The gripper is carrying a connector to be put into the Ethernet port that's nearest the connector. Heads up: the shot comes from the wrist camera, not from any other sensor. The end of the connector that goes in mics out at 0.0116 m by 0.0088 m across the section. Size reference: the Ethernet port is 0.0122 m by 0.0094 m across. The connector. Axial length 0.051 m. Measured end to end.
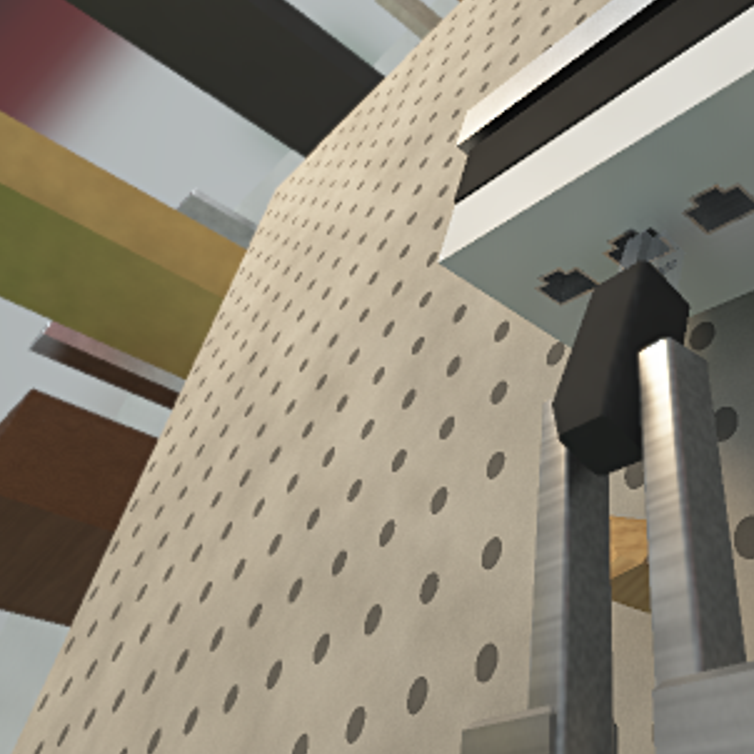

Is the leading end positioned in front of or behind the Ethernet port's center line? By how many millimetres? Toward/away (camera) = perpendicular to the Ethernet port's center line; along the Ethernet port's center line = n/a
in front, 3 mm
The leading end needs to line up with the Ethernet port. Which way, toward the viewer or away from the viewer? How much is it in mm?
away, 3 mm
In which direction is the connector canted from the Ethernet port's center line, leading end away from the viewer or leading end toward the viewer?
away
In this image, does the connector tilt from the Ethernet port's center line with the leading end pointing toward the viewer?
no
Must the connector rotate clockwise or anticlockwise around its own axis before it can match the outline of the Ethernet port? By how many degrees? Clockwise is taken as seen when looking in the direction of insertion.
clockwise, 1.4 degrees
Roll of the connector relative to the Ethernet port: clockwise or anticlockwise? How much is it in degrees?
anticlockwise, 1.4 degrees
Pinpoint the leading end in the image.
(653, 253)
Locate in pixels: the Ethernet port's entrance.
(639, 251)
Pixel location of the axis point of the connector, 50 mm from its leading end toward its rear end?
(602, 443)
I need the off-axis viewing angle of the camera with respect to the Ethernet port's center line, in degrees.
50.6 degrees
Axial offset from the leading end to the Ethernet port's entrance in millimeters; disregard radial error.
3 mm
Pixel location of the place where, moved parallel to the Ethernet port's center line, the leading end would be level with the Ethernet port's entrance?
(653, 242)
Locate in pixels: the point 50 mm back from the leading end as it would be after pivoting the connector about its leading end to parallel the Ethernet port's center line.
(643, 496)
